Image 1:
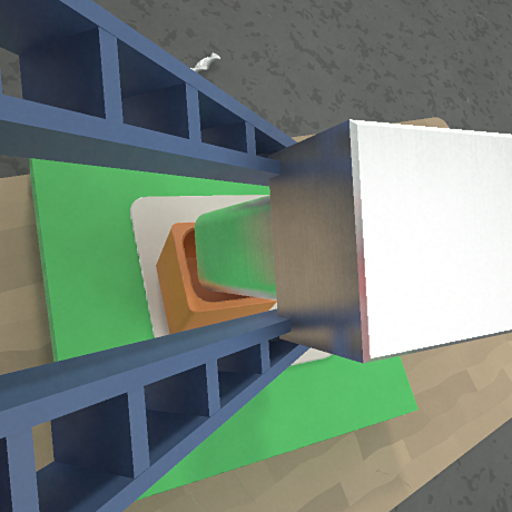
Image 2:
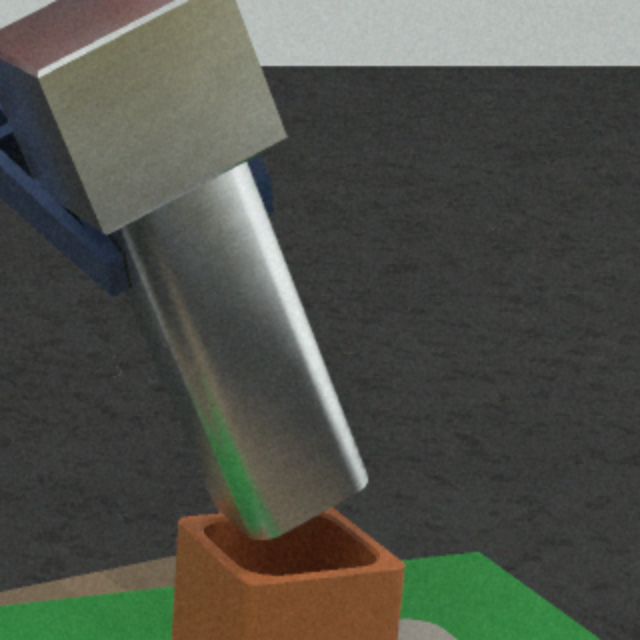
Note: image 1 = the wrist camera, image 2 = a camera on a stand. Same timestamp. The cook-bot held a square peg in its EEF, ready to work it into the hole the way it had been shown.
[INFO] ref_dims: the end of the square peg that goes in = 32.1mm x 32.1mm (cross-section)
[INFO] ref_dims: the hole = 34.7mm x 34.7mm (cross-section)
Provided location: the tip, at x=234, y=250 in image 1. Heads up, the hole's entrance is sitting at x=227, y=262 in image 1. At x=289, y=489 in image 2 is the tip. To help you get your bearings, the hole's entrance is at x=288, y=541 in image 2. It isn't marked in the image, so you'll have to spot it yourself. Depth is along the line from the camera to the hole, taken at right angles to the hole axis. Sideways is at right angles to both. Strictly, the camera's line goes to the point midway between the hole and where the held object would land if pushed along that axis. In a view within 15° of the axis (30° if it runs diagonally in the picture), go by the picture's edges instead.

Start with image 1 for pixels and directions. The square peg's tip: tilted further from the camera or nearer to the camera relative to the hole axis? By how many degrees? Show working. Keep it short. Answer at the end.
Tip at x=234, y=250
50 mm back along its center line: x=286, y=247
If it were straight, that would be at x=277, y=185
The difference has a component of 37.8 px nearer to the camera
At about 2.33 px/mm, that's 37.8 / 2.33 = 16.2 mm
Its tail end leans asin(16.2 / 50) = 19° that way, so its tip points further from the camera
So: Further, 19°

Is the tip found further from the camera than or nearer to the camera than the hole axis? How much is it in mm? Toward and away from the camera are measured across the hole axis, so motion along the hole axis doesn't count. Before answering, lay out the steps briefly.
Image 1: tip at x=234, y=250, hole at x=227, y=262
Image 2: tip at x=289, y=489, hole at x=288, y=541
Let g be the gap along the axis, d the offset away from image 1's camera, and s the offset to the right in image 1
s ≈ -0.5 mm
In image 1 it looks 5.7 mm out along the axis: 0.51 g + 0.86 d = 5.7
In image 2 it looks 12.2 mm out along the axis: 0.92 g - 0.1 d - 0.37 s = 12.2
Solving: g = 12.9 mm, d = -1.0 mm
So: Nearer, 1.0 mm

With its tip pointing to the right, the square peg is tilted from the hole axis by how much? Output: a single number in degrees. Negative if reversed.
-16

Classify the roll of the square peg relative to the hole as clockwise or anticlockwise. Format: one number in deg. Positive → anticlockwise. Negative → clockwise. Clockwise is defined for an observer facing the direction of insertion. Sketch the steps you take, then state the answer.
Across its tip, its midline runs from x=231, y=211 to x=236, y=288
Matched to the hole, that would run from x=230, y=211 to x=237, y=288
So it's rolled about 1° clockwise
So: -1
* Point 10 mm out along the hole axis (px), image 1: x=234, y=252
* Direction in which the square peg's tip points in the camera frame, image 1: [-0.52, -0.01, 0.85]
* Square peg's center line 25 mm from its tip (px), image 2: x=254, y=403
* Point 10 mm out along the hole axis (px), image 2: x=292, y=502
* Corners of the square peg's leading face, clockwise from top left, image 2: x=205, y=497, x=317, y=436, x=377, y=481, x=259, y=547
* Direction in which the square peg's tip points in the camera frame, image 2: [0.40, 0.84, 0.38]
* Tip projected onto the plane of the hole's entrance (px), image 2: x=285, y=539
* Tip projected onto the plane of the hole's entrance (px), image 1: x=225, y=263

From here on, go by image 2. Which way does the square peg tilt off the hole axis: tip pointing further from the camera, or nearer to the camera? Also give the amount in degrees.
Further, 11°
